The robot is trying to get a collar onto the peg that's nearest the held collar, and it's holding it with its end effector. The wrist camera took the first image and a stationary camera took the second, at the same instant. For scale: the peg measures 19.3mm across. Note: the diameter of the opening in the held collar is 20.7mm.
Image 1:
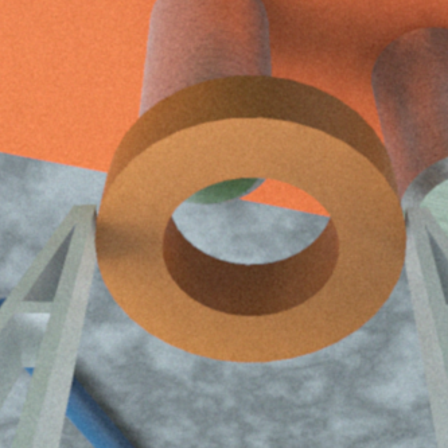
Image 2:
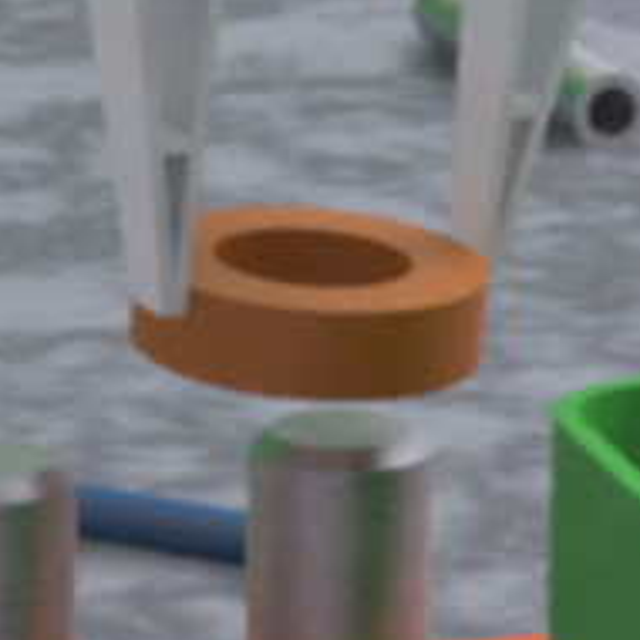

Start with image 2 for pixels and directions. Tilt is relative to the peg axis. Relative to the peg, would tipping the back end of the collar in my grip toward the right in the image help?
No
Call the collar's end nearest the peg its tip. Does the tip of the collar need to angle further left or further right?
Further right
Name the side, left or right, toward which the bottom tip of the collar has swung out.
left
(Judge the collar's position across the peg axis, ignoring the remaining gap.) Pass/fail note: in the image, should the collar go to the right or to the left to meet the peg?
To the right
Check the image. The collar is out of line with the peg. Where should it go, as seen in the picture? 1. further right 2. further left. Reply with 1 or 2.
1
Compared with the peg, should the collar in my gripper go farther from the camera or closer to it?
It should go farther from the camera.
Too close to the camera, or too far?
Too close.
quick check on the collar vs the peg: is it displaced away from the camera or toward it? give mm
toward the camera, 4.6 mm
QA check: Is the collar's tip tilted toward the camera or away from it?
The tip is tilted 3° away from the camera.
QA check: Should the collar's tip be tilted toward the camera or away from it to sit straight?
The tip should be tilted 3° toward the camera.
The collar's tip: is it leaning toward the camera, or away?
away
